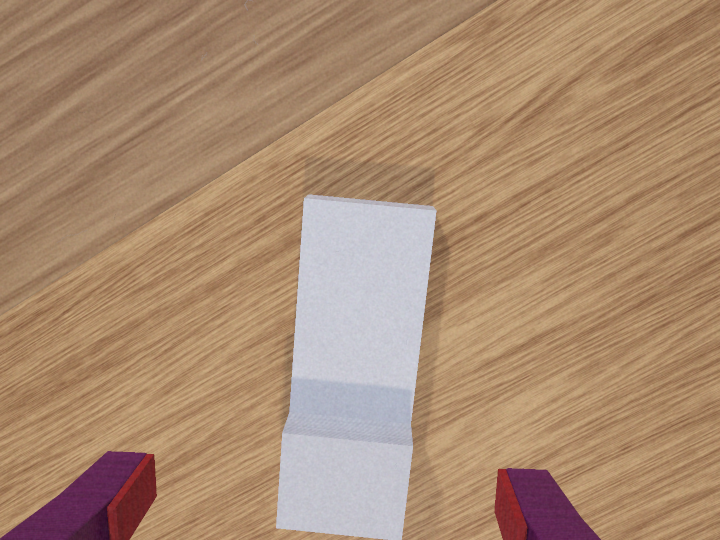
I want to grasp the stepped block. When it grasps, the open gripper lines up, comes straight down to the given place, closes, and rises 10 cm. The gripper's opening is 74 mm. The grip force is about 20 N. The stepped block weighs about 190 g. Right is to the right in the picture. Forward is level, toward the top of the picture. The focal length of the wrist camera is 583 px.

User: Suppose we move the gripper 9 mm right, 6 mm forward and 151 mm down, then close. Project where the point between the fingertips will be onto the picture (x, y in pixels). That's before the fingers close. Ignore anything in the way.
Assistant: (374, 284)

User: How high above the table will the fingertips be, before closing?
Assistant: 9 mm

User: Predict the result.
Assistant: It's held firmly, and lifts cleanly.

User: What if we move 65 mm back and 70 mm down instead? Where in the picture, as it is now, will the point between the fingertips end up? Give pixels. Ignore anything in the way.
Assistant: (345, 531)

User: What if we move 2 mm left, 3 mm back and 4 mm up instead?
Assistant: (315, 507)
